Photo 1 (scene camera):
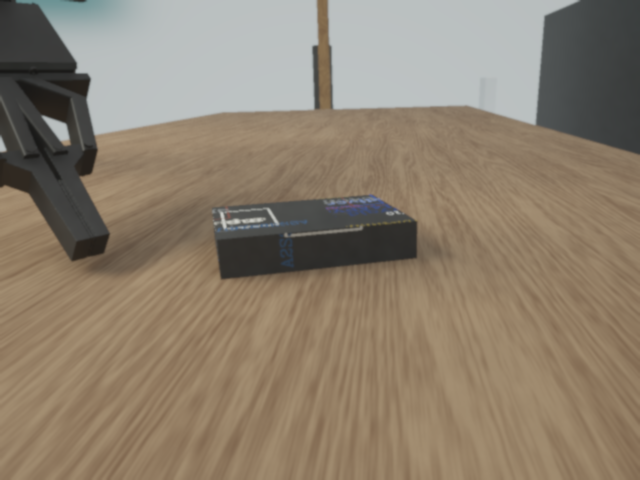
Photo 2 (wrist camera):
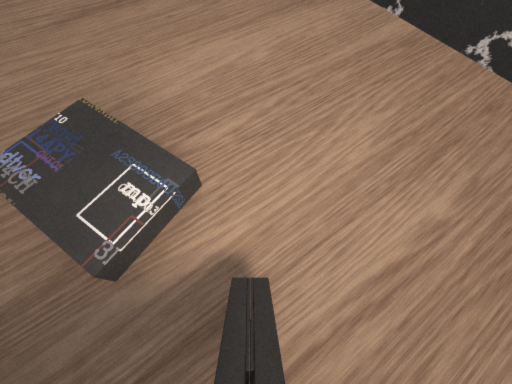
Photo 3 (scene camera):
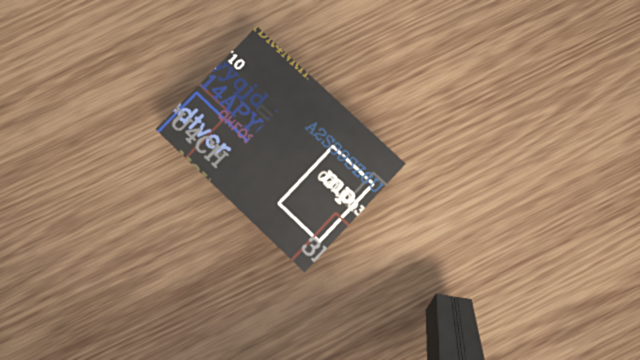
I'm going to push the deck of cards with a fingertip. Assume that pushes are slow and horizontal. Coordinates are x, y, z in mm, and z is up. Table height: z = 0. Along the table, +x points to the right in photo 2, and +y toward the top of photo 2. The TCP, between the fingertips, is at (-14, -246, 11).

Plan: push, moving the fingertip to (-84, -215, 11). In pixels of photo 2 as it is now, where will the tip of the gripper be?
(105, 222)

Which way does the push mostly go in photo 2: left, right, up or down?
left

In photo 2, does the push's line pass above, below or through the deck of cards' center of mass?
Below it

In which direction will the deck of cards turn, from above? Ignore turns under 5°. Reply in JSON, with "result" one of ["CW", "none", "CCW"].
{"result": "CW"}
